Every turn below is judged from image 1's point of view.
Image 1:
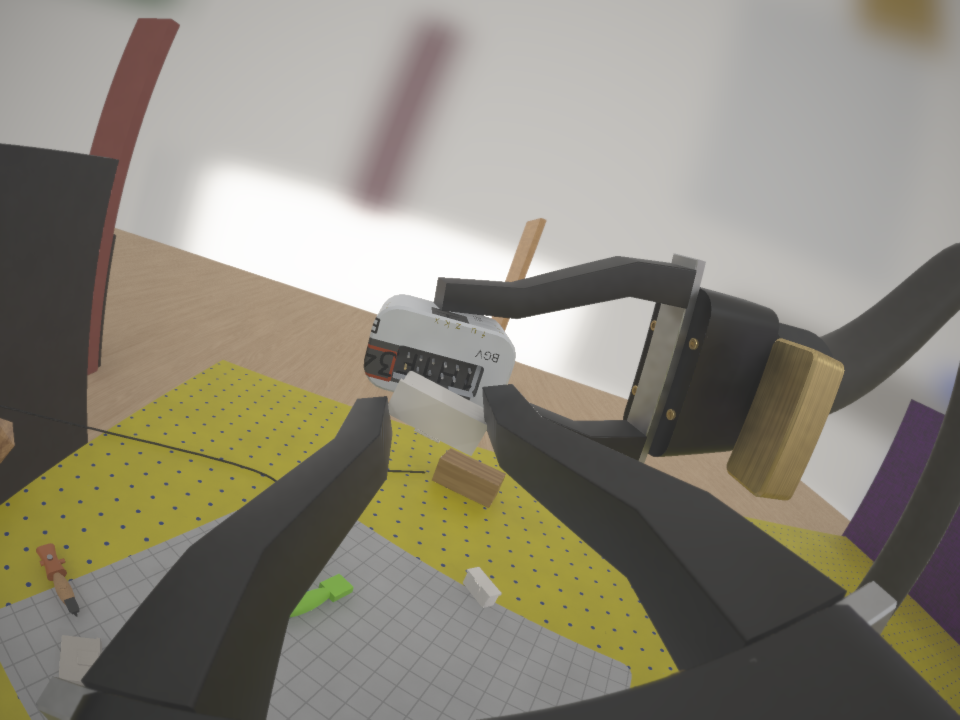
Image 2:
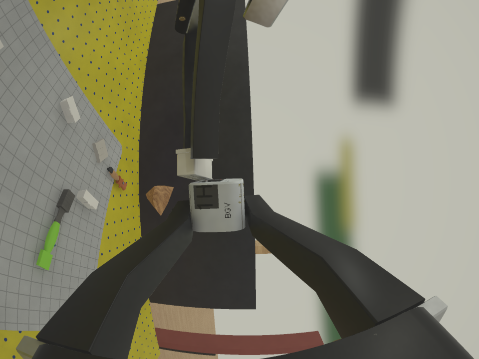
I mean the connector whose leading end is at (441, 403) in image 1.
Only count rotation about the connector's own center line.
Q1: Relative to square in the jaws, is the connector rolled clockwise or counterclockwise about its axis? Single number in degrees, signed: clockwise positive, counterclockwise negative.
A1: 32

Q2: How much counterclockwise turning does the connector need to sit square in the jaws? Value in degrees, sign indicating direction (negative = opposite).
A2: 32
